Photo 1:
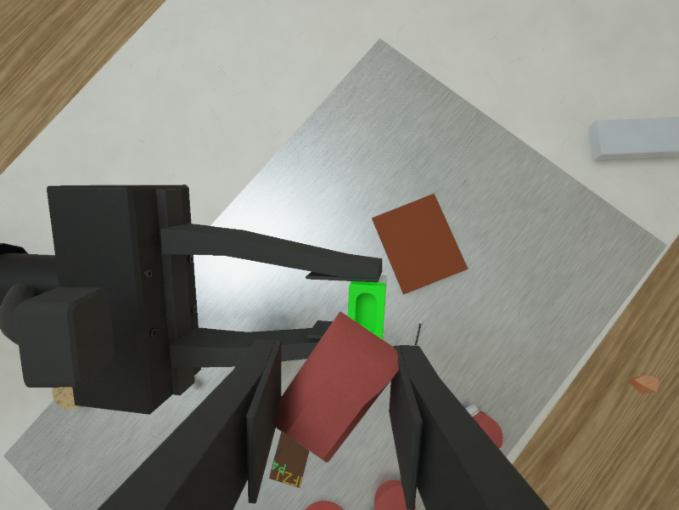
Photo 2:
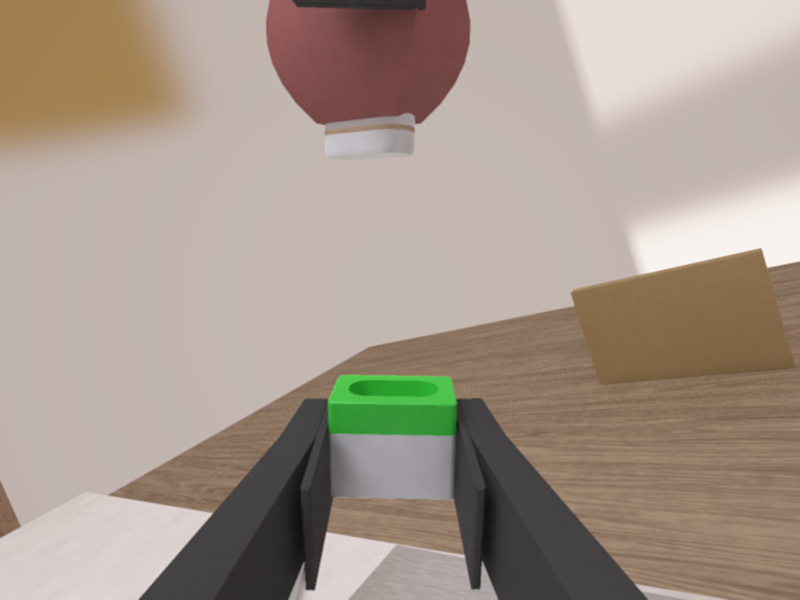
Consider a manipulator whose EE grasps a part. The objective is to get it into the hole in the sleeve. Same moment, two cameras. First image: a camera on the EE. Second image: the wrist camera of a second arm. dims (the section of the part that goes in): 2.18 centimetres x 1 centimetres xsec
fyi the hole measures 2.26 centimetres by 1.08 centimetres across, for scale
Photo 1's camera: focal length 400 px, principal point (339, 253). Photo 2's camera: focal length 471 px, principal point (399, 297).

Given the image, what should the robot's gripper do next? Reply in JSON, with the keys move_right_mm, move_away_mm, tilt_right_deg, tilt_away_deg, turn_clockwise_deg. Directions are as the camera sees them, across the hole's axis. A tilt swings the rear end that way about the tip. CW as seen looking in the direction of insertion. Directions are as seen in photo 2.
{"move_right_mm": 5.8, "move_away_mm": 1.9, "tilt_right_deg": 0, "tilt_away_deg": 0, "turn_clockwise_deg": -31}
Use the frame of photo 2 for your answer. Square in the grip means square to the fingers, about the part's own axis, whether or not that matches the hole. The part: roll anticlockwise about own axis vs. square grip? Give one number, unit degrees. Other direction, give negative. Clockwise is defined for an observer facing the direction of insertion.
-31
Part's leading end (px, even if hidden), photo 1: (347, 349)
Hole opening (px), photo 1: (365, 314)
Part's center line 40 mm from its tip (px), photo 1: (327, 409)
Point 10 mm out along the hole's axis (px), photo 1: (363, 321)
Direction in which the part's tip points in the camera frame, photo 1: [0.15, -0.18, 0.97]
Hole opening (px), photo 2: (393, 388)
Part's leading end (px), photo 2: (368, 156)
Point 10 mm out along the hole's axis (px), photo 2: (393, 349)
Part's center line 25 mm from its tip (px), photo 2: (367, 36)
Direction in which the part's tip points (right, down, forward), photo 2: [0.00, 0.98, 0.19]
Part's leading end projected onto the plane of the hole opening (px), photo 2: (370, 391)
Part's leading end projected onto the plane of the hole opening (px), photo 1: (361, 303)
